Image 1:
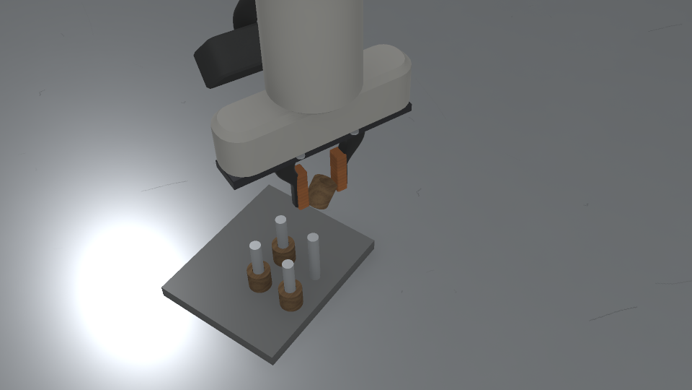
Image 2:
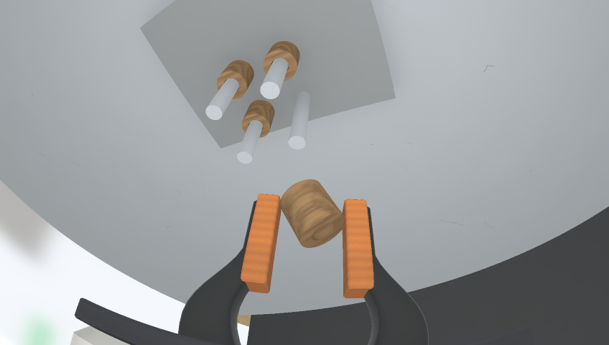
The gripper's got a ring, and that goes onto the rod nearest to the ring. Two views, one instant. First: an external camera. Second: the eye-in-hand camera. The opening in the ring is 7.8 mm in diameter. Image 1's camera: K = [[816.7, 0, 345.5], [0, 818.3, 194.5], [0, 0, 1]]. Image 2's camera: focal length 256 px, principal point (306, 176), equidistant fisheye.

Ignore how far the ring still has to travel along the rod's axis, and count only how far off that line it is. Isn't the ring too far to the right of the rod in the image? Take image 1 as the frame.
Yes

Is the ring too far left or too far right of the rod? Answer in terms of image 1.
right

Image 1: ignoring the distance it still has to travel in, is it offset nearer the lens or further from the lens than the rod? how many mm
further from the lens, 2.8 mm

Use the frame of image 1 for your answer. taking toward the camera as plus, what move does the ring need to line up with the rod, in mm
+2.8 mm

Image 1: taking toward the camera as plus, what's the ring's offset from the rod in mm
-2.8 mm

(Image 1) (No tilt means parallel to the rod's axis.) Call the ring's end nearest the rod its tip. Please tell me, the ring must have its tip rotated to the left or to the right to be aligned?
To the right.

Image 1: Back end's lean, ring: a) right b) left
a

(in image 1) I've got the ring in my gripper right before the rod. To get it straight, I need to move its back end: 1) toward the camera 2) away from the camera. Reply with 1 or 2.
1

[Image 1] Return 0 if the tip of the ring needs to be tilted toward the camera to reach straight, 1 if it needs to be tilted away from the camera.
1
